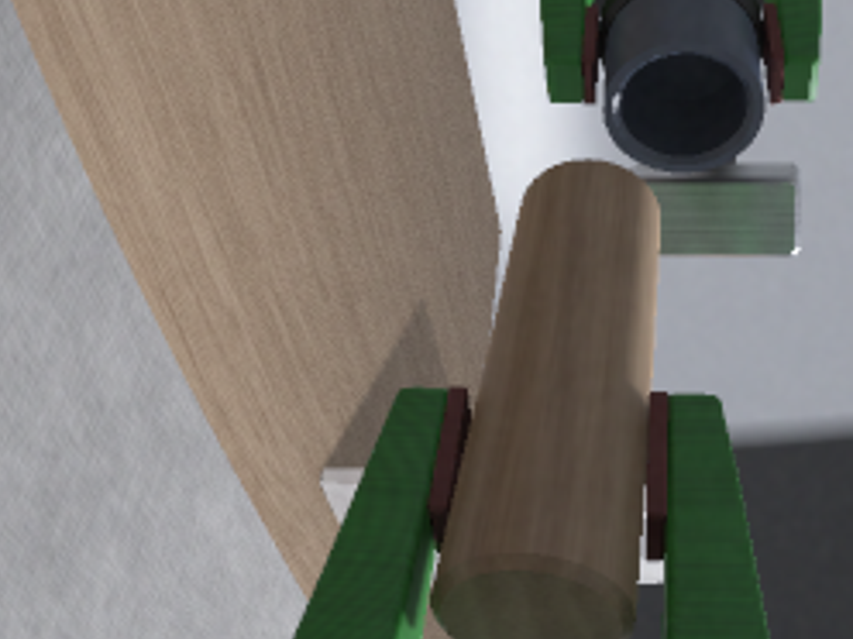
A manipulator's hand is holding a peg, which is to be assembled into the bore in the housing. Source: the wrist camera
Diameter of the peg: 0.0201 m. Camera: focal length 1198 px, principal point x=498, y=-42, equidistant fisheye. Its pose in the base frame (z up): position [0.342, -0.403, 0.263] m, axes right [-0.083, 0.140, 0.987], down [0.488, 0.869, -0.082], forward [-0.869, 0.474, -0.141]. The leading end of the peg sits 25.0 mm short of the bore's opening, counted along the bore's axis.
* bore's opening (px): x=684, y=110
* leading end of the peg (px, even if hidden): x=590, y=213
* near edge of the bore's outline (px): x=686, y=57
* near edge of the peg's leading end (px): x=590, y=161
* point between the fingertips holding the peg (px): x=559, y=412
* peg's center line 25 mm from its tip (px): x=575, y=326
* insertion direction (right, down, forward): [0.11, -0.49, 0.87]
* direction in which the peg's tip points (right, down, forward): [0.14, -0.39, 0.91]
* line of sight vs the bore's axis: 37 degrees
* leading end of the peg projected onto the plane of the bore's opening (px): x=597, y=109
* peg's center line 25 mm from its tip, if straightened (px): x=580, y=342
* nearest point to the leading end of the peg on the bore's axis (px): x=687, y=214

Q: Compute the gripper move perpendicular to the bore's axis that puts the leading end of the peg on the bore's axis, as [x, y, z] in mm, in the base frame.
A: [0.3, 1.2, 13.7]

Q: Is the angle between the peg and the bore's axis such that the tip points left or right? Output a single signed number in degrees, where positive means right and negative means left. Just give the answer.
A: +2

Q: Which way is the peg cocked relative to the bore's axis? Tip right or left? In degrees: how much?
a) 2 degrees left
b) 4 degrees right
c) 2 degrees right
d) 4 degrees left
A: c

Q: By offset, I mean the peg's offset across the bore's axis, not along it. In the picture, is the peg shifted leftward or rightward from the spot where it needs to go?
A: It's shifted leftward.

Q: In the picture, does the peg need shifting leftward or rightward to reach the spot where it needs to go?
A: It needs shifting rightward.

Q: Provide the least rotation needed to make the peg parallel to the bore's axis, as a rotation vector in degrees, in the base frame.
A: [0, -1, 6]

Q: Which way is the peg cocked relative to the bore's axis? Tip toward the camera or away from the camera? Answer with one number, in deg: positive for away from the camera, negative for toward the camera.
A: +6

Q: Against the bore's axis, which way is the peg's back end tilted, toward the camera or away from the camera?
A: toward

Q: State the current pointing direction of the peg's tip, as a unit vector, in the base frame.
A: [-0.99, 0.11, 0.04]

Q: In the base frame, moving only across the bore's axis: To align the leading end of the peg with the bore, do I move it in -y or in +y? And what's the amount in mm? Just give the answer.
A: 1 mm +y
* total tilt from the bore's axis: 7 degrees
